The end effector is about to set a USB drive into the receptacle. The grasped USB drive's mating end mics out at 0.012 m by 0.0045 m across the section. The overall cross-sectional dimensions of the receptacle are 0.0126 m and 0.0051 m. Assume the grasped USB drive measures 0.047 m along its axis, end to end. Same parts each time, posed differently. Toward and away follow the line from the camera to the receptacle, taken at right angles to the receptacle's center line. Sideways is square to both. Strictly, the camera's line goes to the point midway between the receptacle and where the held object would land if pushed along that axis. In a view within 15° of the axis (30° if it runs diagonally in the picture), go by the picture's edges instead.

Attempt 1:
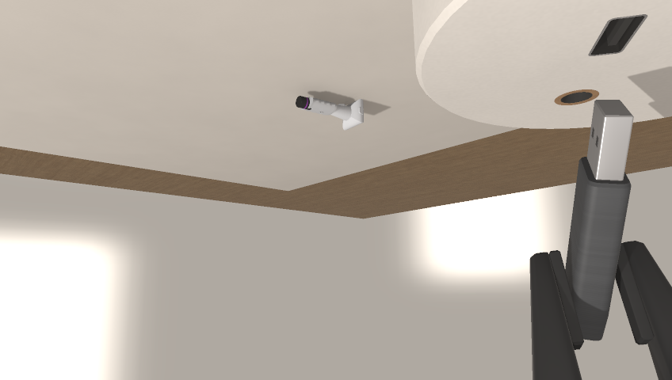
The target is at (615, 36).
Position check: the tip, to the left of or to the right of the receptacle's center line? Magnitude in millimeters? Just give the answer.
1.9 mm left
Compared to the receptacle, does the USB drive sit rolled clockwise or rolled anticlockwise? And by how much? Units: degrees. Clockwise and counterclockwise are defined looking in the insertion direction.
7° anticlockwise
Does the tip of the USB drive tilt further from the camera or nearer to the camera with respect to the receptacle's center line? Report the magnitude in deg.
32° nearer
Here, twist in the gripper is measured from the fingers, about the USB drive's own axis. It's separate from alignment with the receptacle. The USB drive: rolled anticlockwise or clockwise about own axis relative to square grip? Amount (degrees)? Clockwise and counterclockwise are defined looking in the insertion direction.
8° anticlockwise
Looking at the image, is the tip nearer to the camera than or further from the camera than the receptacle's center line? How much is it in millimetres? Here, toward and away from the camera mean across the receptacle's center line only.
5.9 mm further
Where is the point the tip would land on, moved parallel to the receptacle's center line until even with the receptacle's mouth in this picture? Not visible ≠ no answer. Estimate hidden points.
(605, 53)
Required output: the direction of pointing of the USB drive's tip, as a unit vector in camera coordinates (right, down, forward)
[-0.07, -0.92, -0.39]

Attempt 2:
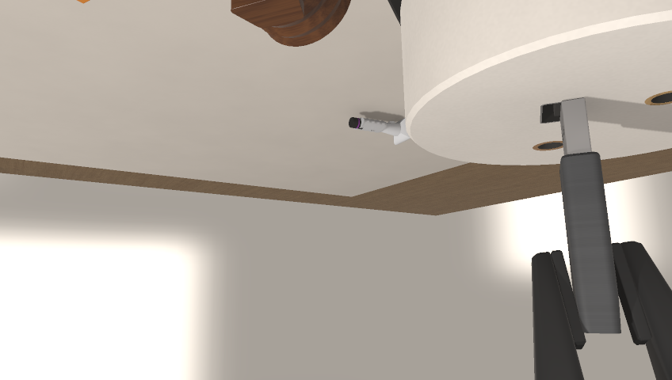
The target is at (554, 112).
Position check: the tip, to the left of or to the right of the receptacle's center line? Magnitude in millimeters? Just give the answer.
3.5 mm right
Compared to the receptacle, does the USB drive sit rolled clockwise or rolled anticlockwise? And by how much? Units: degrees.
1° anticlockwise
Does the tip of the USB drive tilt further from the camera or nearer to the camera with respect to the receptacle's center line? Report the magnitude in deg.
0°
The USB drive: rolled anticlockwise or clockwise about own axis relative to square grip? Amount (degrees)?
6° anticlockwise
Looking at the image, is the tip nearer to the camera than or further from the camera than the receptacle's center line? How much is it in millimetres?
1.8 mm nearer
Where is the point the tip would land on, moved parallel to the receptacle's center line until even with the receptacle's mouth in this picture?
(571, 107)
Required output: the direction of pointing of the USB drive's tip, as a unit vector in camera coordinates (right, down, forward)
[-0.02, -0.98, 0.21]

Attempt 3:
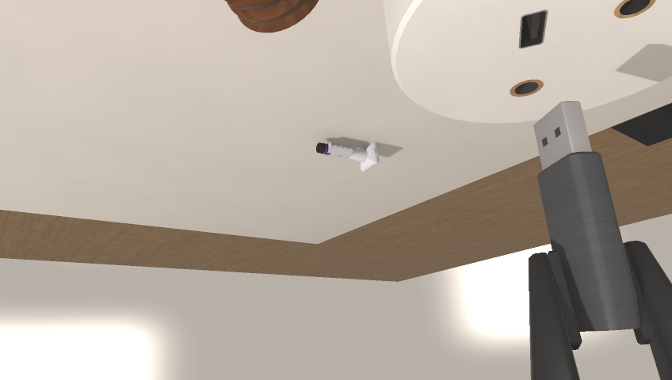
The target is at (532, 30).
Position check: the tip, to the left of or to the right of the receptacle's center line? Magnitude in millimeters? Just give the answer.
0.3 mm right
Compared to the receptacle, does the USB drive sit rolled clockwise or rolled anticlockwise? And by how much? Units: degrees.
24° clockwise
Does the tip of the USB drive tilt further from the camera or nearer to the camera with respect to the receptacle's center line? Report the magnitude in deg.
3° nearer
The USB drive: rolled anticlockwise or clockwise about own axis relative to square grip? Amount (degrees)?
24° clockwise
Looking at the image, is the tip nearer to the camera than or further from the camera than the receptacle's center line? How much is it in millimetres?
1.7 mm further
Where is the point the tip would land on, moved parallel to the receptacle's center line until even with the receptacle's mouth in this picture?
(534, 33)
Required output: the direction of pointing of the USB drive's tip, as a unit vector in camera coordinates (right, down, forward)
[-0.07, -0.95, 0.29]

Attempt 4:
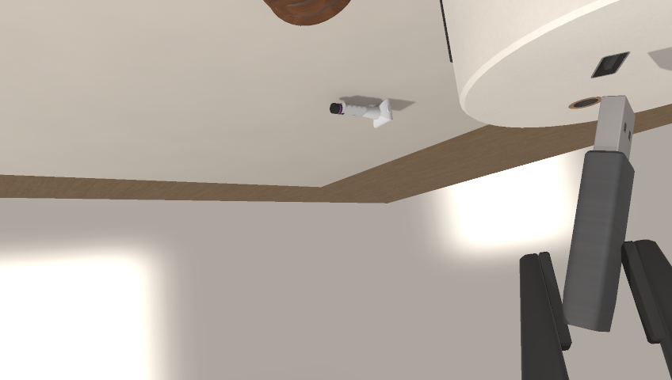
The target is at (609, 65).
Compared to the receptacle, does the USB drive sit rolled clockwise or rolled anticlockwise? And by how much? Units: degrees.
23° anticlockwise
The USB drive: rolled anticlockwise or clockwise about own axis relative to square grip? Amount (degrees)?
22° anticlockwise
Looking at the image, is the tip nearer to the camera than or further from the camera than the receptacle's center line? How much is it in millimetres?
10.6 mm nearer
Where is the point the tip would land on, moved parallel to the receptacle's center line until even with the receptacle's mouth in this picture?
(605, 50)
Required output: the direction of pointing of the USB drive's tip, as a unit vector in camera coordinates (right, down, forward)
[0.21, -0.97, 0.12]

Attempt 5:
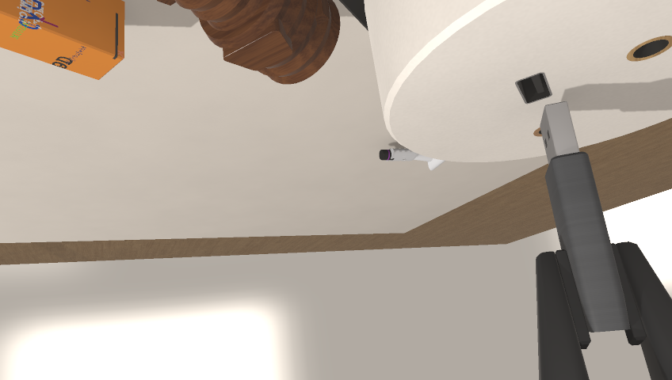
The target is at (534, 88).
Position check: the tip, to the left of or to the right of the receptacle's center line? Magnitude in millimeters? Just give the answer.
2.1 mm right
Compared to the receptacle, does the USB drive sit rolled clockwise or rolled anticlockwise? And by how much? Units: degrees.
13° clockwise
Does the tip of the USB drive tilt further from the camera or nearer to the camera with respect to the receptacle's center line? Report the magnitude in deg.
0°
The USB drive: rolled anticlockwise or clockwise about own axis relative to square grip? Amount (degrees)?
0°
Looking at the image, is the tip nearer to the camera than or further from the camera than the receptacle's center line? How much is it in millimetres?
7.9 mm further
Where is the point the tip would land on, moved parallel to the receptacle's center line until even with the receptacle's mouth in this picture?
(548, 99)
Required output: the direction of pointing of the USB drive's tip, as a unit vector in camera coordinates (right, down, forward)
[-0.09, -0.95, 0.29]

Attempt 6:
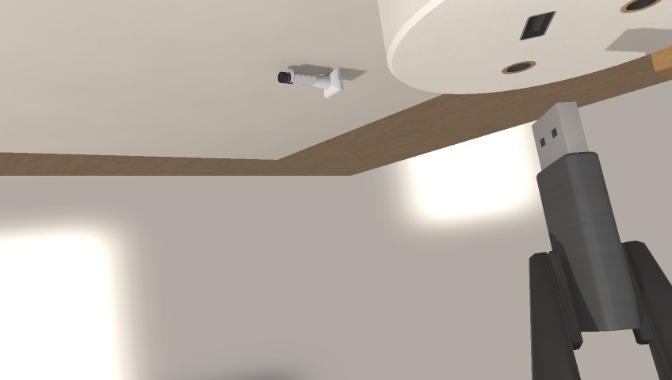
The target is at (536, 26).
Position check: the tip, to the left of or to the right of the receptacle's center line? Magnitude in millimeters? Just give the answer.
0.4 mm left
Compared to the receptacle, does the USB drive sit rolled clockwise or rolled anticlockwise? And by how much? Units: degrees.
18° clockwise
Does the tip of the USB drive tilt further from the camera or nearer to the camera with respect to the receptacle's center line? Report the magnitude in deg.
10° further
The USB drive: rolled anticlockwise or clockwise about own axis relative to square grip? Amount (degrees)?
21° clockwise
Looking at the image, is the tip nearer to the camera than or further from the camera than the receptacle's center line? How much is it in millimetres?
1.5 mm further
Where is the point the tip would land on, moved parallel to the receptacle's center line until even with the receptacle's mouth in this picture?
(535, 29)
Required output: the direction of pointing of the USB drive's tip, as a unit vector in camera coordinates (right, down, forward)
[-0.09, -0.95, 0.29]
